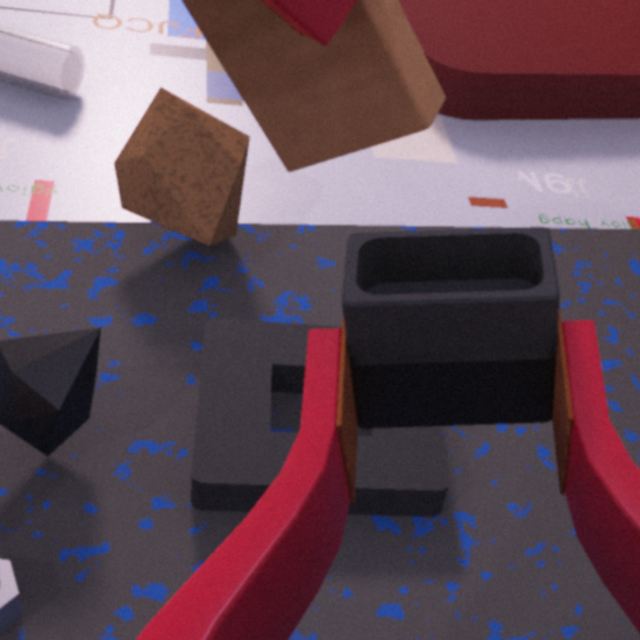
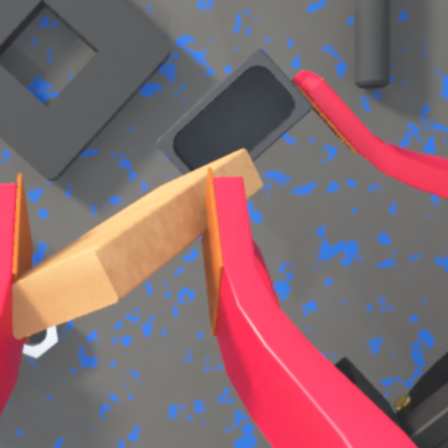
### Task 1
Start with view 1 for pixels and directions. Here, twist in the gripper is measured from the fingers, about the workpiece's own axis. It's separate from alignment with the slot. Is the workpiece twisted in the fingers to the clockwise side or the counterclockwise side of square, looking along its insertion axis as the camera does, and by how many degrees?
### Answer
the counterclockwise side, 29 degrees
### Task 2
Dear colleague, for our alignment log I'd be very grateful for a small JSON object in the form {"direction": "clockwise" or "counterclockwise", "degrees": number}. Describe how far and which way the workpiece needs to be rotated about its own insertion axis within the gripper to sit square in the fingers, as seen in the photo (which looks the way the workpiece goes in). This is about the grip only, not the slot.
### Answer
{"direction": "clockwise", "degrees": 29}
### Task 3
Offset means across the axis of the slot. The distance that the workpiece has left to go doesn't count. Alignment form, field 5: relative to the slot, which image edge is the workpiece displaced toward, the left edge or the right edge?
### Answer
Left edge
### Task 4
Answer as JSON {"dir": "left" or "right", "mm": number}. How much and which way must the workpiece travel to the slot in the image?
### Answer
{"dir": "right", "mm": 9.2}
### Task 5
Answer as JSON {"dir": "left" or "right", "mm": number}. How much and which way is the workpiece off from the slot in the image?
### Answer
{"dir": "left", "mm": 9.2}
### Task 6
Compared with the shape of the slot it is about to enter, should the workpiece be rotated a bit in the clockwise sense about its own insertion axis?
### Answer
No
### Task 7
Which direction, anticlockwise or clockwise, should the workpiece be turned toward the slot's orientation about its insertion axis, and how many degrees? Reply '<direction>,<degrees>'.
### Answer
anticlockwise,16
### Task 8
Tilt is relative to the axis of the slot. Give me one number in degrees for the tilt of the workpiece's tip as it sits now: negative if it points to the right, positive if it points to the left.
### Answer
-23°
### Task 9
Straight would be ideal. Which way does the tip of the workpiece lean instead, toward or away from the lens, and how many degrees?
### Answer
Toward the lens, 7°
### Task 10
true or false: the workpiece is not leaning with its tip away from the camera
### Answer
true
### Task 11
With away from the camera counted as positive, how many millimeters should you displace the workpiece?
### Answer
4.7 mm
